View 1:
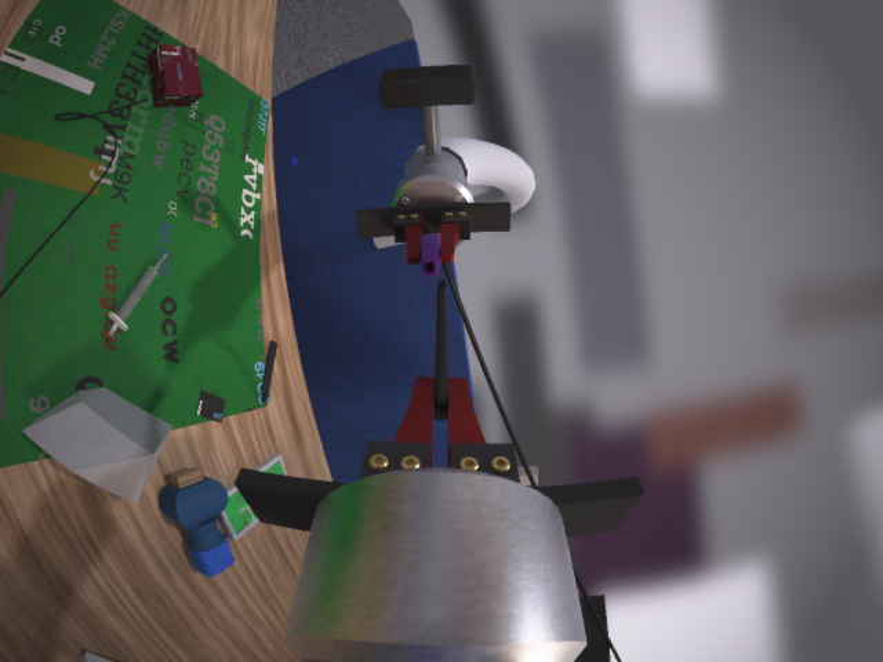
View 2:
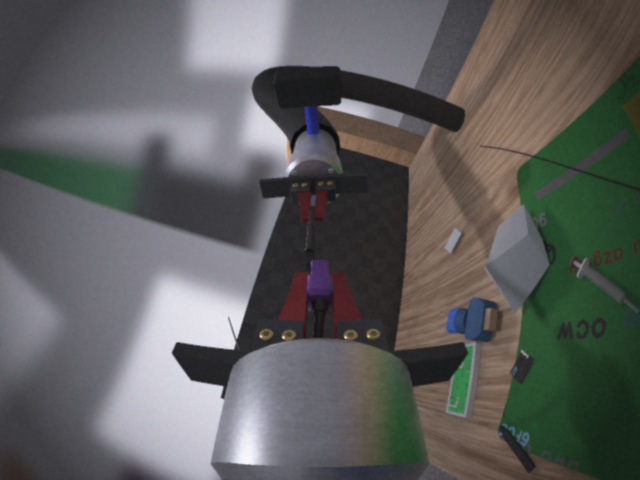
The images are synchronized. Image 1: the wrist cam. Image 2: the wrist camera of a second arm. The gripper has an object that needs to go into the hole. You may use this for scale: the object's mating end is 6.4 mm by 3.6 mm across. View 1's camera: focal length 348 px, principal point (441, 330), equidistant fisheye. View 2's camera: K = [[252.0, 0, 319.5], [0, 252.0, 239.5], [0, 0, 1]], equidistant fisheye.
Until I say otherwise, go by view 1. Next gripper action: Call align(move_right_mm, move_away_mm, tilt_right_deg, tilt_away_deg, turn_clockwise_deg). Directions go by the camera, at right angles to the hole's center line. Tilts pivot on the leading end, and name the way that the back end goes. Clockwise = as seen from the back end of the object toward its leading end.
align(-6.3, -4.4, 0, 0, -4)

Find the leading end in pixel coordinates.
(441, 284)

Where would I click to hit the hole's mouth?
(429, 267)

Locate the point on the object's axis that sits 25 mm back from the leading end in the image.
(441, 317)

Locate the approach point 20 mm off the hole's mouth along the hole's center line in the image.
(428, 289)

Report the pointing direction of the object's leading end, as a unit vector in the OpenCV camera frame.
[0.00, -0.66, 0.75]

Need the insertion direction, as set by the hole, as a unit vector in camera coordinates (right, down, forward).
[0.00, -0.66, 0.75]

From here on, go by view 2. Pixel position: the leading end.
(309, 266)

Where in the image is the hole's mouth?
(320, 268)

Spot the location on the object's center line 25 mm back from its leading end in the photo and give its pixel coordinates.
(310, 243)

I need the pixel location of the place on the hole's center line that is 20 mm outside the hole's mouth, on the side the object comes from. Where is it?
(320, 248)

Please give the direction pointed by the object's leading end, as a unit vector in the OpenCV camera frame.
[0.00, 0.50, -0.86]

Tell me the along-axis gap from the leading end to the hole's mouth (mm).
9

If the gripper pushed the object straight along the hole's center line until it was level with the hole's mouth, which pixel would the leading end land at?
(308, 276)

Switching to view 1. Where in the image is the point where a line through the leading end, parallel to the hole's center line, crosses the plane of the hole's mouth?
(441, 275)

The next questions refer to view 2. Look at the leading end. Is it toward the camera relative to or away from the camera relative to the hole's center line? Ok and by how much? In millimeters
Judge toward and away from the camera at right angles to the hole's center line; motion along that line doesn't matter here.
5 mm away

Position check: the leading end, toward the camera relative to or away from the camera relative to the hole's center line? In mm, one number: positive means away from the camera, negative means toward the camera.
5
